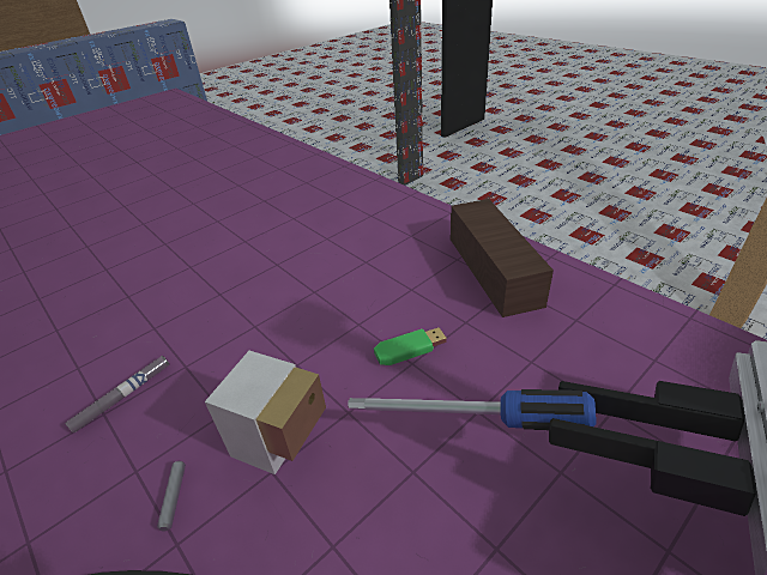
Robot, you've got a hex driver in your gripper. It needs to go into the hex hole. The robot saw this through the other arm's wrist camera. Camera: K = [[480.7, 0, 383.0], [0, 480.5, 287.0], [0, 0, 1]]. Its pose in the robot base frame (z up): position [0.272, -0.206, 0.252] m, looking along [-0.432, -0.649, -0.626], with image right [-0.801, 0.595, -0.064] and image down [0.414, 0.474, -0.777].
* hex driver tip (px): (349, 403)
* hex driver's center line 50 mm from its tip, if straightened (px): (436, 431)
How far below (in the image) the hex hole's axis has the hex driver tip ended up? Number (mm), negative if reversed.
-3.8
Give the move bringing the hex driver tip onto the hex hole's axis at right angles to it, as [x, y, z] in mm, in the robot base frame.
[8.8, 5.1, 8.8]
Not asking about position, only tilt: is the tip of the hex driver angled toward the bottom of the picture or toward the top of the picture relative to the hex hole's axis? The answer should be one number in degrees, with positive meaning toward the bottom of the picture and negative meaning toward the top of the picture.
14
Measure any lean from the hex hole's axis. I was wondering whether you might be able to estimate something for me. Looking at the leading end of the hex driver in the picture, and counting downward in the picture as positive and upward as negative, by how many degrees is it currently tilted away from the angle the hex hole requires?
+14°
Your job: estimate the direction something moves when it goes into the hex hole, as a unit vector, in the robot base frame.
[0.50, -0.87, 0.00]
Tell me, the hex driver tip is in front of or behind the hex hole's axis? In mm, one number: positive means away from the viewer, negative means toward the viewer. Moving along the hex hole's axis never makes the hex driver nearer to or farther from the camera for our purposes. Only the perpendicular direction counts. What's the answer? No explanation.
12.9
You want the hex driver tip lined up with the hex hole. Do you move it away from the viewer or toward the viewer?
toward
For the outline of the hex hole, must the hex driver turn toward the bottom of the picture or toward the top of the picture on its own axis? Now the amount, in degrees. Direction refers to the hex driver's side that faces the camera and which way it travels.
Can't tell exactly from this view: probably between 30° up and 18° down. I'd look again from closer, or from another side.
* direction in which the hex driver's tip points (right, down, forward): [-0.94, 0.05, 0.34]
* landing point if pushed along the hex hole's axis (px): (323, 395)
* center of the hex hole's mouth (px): (311, 398)
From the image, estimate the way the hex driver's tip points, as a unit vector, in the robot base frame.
[0.62, -0.76, -0.20]
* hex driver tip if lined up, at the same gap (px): (339, 407)
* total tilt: 15°
